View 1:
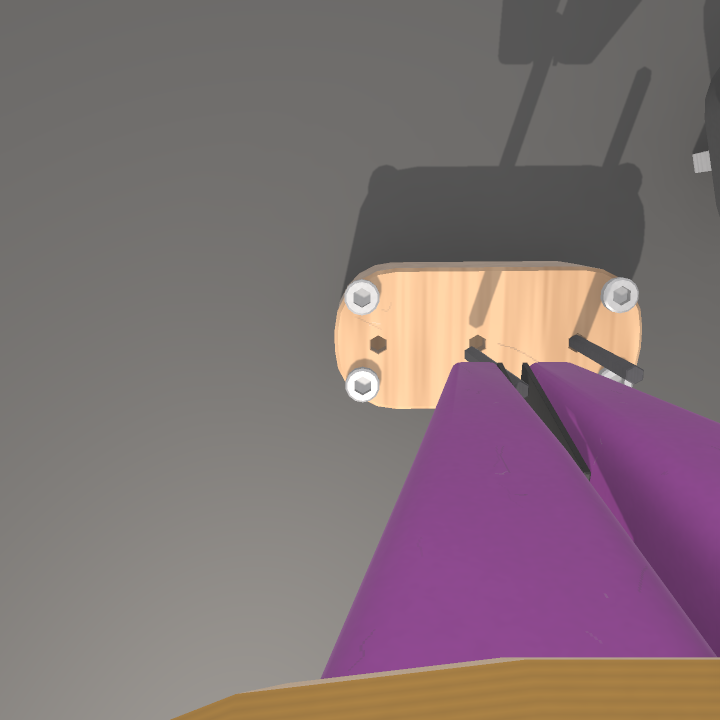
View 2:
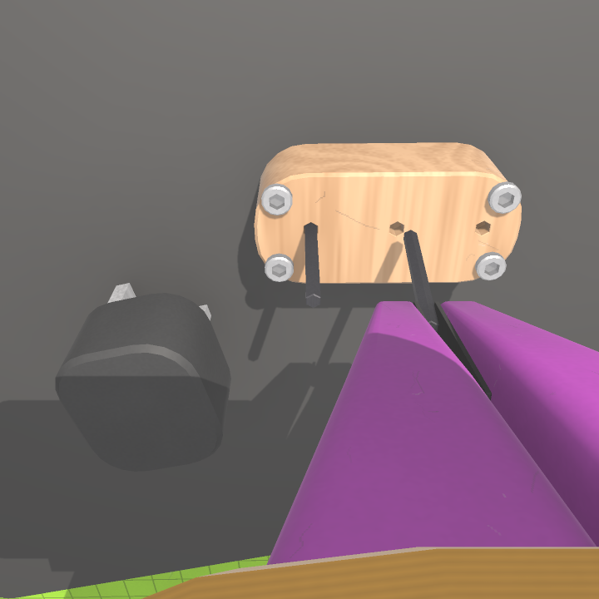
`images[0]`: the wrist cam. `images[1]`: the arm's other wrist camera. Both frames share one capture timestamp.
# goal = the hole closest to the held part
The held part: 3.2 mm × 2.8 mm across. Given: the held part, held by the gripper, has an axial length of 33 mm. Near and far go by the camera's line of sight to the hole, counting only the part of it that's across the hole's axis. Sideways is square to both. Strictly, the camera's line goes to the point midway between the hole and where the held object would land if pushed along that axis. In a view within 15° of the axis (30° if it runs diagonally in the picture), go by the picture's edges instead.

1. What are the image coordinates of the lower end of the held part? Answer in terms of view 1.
(471, 354)
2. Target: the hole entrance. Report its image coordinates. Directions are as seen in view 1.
(477, 343)
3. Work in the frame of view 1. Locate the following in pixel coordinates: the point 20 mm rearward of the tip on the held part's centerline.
(497, 373)
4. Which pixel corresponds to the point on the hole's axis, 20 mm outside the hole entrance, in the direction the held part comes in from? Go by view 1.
(497, 364)
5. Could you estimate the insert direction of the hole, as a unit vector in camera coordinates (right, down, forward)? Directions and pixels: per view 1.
[0.00, -0.20, 0.98]
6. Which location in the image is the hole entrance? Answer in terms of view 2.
(396, 229)
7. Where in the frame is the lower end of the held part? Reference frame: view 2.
(410, 235)
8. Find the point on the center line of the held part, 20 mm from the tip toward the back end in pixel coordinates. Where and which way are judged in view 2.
(421, 286)
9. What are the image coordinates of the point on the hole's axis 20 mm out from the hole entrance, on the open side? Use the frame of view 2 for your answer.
(410, 274)
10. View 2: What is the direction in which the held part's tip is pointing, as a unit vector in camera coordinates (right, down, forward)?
[0.05, -0.57, 0.82]
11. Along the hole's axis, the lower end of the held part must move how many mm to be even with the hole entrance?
5.3 mm
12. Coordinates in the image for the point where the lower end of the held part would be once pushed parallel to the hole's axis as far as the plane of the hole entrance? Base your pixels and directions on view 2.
(406, 225)
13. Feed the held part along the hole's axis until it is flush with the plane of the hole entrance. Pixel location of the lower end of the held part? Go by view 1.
(467, 349)
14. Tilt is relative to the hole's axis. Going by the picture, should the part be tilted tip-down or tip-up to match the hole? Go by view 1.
tip-up
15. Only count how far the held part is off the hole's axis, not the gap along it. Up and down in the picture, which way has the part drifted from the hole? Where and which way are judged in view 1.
Down
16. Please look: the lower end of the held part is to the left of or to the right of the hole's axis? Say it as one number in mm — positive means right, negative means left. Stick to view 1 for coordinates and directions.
-2.1
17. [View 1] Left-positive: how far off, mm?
2.1 mm
